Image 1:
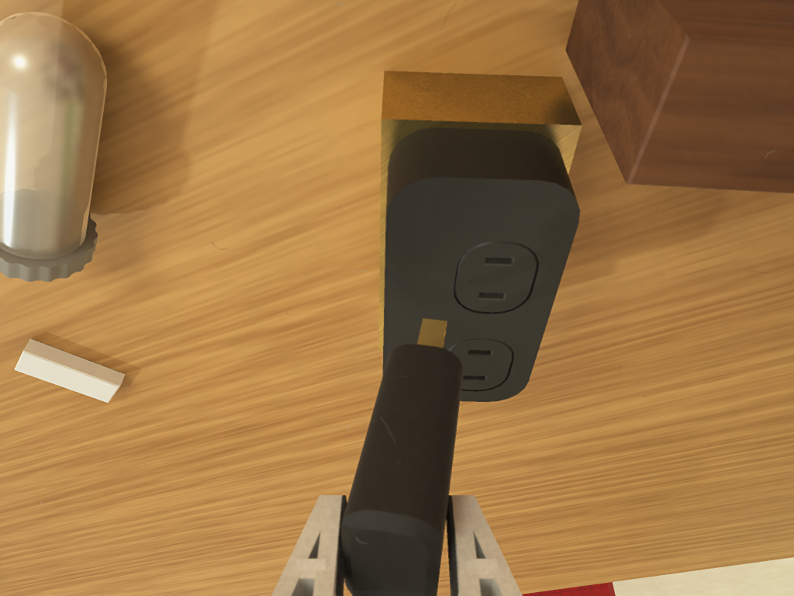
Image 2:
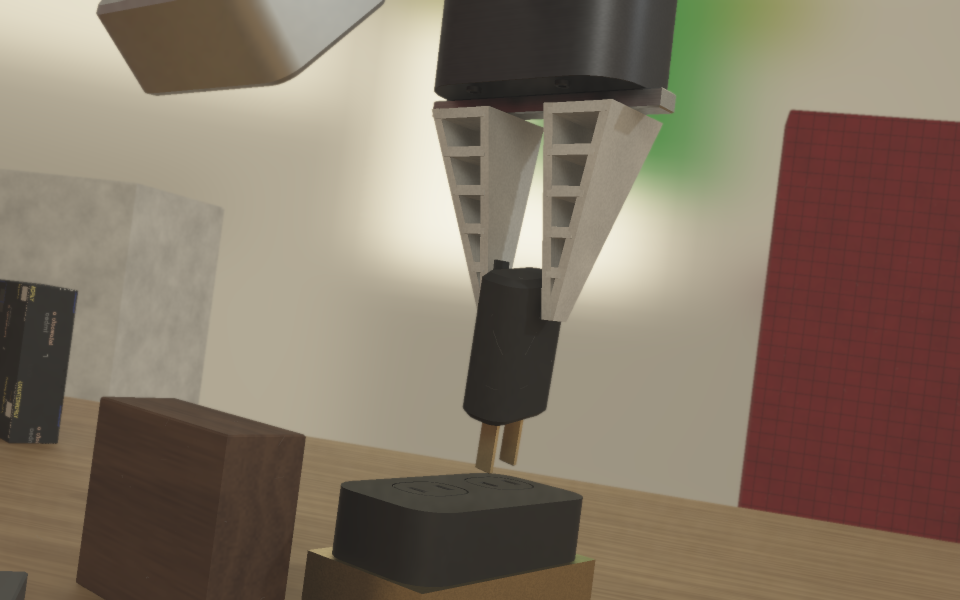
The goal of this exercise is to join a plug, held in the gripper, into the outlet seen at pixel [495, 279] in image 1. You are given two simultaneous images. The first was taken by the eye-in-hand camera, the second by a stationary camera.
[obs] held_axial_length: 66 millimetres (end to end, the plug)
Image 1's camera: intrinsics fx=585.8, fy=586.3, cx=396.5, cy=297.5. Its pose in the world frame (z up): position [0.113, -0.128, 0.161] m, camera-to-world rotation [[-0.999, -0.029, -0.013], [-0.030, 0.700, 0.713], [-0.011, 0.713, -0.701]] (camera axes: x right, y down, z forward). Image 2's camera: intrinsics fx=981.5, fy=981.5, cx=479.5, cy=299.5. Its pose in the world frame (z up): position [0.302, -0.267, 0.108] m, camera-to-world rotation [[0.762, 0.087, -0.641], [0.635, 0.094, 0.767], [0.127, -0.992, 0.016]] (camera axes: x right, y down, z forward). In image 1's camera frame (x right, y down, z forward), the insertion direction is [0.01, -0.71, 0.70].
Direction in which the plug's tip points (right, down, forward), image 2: [-0.15, 0.97, 0.22]
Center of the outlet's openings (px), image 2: [430, 488]
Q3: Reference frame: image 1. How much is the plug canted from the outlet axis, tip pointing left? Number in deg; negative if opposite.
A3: -8
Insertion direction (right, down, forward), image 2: [-0.13, 0.99, -0.02]
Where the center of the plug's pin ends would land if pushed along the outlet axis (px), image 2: [491, 496]
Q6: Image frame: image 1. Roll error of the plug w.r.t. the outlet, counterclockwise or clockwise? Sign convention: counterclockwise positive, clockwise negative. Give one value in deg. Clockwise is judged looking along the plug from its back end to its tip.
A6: 2
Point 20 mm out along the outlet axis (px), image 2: [438, 428]
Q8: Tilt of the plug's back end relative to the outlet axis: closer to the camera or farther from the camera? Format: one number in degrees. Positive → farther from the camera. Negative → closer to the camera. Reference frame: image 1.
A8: -11
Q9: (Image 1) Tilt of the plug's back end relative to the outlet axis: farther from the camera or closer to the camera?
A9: Closer
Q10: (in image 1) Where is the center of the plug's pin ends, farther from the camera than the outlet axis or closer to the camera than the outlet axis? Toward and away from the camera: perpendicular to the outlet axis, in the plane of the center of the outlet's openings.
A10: Farther
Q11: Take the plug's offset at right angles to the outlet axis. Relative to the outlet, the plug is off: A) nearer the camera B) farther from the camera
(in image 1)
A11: B
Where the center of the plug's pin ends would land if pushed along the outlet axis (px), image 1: [432, 312]
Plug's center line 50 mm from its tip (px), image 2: [518, 322]
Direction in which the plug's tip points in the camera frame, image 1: [0.17, -0.57, 0.80]
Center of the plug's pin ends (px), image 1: [433, 339]
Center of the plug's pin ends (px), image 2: [495, 466]
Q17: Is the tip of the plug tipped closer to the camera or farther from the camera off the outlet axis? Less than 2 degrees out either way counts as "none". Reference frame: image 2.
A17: Farther
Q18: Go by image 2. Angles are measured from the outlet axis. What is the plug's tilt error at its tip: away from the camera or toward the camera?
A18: The tip is off by 13° away from the camera.
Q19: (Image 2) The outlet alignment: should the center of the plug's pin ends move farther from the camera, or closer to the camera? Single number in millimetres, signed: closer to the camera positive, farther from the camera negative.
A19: 0
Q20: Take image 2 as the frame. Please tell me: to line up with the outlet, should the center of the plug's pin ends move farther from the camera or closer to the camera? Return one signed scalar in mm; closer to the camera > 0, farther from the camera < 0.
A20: 0
